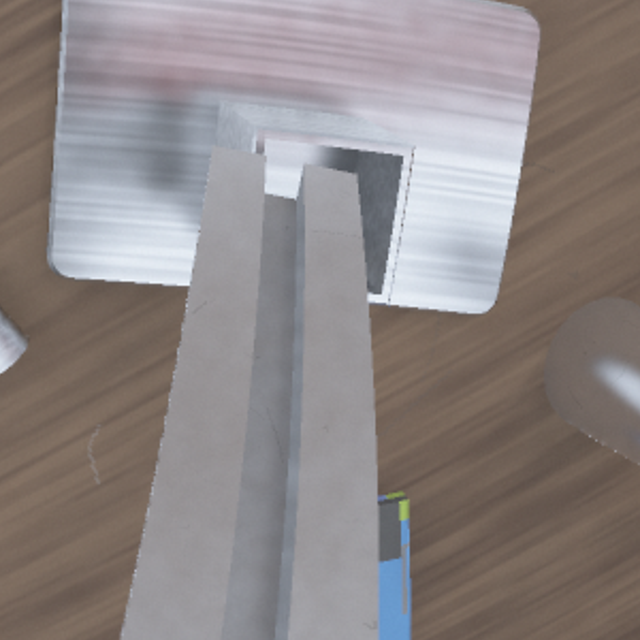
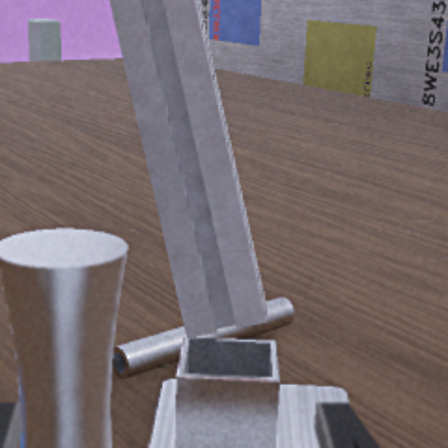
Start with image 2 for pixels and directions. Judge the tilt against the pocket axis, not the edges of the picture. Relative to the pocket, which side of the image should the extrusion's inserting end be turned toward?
Left
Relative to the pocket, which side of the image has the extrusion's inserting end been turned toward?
Right
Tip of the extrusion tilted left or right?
Right
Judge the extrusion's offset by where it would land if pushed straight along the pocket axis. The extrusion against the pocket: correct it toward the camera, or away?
toward the camera
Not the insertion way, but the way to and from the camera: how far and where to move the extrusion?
10 mm closer to the camera
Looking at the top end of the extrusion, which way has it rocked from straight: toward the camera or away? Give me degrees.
Away from the camera, 14°
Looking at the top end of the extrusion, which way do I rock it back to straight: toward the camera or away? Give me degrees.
Toward the camera, 14°
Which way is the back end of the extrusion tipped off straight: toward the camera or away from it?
The back end is tipped away from the camera.
